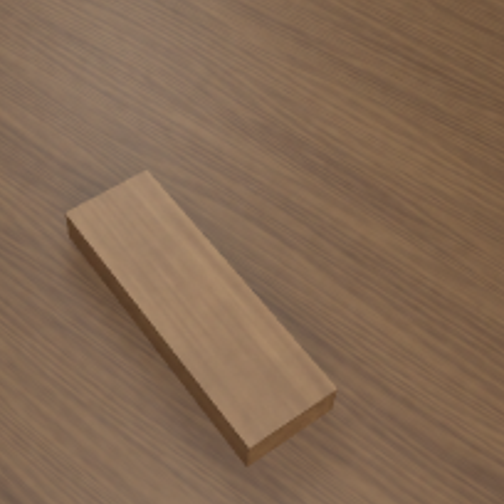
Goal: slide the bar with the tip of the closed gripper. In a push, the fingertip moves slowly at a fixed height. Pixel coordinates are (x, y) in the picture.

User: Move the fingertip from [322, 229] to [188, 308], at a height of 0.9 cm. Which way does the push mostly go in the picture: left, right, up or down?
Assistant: left

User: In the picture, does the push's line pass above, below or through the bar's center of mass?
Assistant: Through it

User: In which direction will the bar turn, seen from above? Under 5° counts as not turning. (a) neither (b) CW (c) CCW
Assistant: a
